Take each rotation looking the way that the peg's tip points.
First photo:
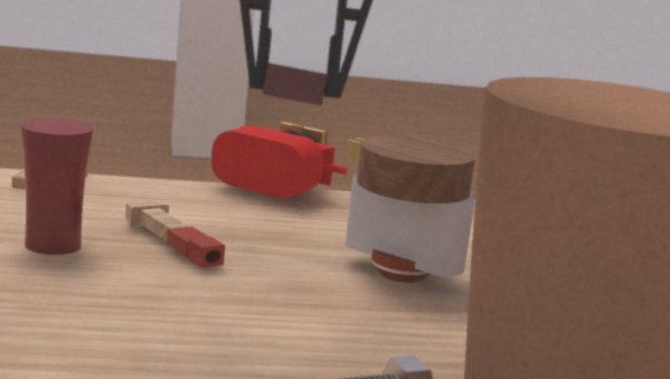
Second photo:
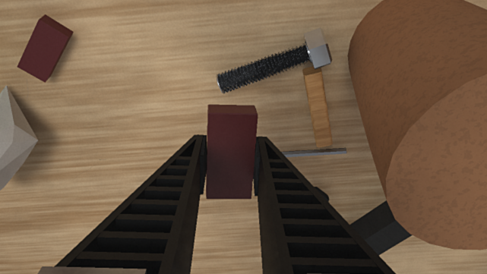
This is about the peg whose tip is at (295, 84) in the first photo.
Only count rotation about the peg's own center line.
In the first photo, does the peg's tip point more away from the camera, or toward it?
Toward
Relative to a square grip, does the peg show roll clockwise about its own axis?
No
